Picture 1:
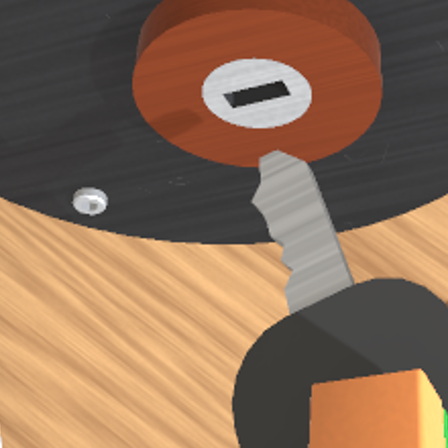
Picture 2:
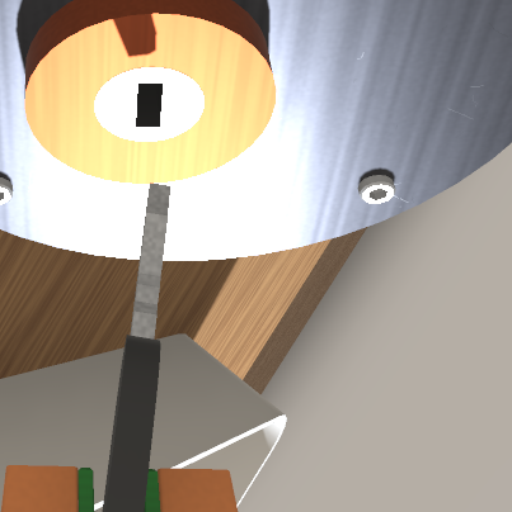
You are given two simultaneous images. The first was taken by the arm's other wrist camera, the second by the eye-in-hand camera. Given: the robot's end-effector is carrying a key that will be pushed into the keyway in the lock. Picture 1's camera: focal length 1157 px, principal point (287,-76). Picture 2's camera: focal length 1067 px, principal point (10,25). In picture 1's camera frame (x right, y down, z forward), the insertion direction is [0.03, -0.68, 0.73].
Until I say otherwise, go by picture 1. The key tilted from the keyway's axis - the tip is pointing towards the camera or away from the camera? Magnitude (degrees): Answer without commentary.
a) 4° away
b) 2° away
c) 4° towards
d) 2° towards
d
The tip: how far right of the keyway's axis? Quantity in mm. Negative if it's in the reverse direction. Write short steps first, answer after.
Tip at (271,158), keyway at (257,94)
Gap along the axis ≈ 10.5 mm
Pushed straight in, it lands at (275,86)
Its miss has a component of 17.9 px right
Scale that way ≈ 8.26 px/mm
Offset = 17.9 / 8.26 = 2.2 mm
So: 2.2
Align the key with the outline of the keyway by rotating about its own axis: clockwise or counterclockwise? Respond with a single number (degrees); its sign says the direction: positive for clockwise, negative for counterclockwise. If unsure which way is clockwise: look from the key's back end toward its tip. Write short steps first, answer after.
Across its tip, its midline runs from (263,162) to (280,154)
Matched to the keyway, that would run from (263,163) to (280,154)
So it's rolled about 1° clockwise
So: -1
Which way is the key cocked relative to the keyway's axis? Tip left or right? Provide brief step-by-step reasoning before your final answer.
Tip at (271,158)
20 mm back along its center line: (328,318)
If it were straight, that would be at (264,322)
The difference has a component of 64.6 px right
At about 9.81 px/mm, that's 64.6 / 9.81 = 6.6 mm
Its back end leans asin(6.6 / 20) = 19° that way, so its tip points left
So: left
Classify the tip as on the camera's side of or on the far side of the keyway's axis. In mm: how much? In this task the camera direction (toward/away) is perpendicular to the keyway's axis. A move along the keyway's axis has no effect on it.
camera's side, 1.7 mm
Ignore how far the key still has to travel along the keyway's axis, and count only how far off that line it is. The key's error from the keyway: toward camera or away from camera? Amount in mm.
Toward camera, 1.7 mm.
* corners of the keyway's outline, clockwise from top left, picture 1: (222,94), (282,79), (291,94), (232,108)
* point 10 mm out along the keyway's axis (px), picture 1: (252,162)
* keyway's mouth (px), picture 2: (149,105)
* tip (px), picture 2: (159,187)
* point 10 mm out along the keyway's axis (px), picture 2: (154,169)
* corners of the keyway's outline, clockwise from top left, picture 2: (138,83), (163,82), (159,127), (135,127)
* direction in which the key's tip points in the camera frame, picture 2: [0.18, -0.85, 0.49]
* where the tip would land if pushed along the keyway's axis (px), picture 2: (153,120)
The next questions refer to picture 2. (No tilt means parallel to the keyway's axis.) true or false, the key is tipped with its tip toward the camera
true
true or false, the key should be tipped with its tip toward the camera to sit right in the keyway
false
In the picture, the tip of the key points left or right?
right
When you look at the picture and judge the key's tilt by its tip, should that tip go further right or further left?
The tip should go further left.
